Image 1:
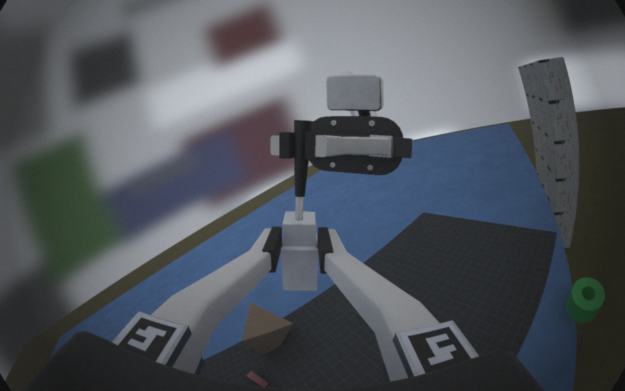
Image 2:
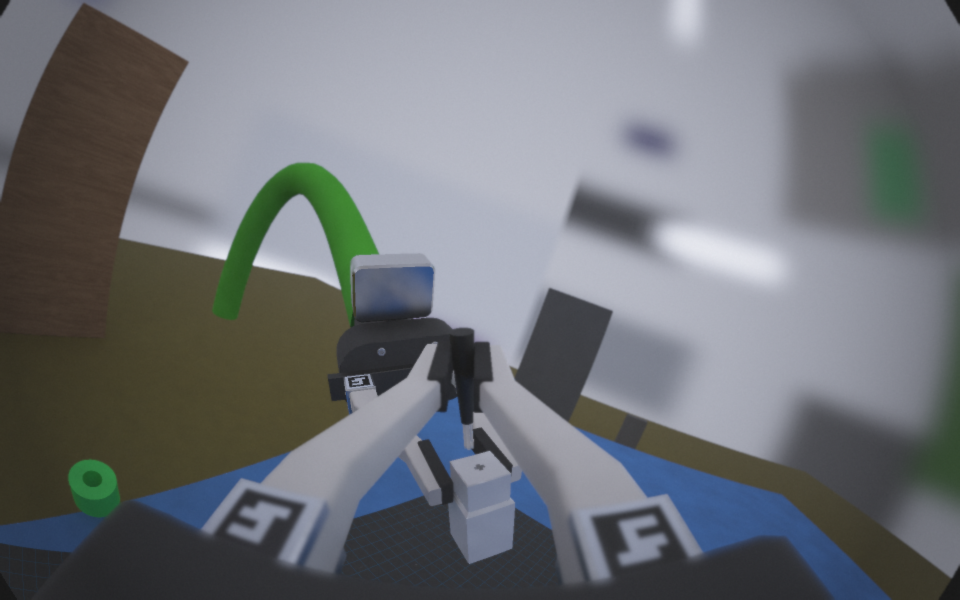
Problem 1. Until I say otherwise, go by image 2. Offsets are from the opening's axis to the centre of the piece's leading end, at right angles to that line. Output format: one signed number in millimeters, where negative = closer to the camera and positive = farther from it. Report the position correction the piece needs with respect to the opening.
-9

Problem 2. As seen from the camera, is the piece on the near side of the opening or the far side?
far

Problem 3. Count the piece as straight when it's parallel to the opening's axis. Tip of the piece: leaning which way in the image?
Right

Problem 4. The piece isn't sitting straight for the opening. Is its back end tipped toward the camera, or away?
Toward

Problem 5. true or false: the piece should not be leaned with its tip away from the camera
true

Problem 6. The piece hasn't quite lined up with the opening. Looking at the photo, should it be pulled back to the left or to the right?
It should be pulled back to the right.

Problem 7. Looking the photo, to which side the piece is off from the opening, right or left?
Left
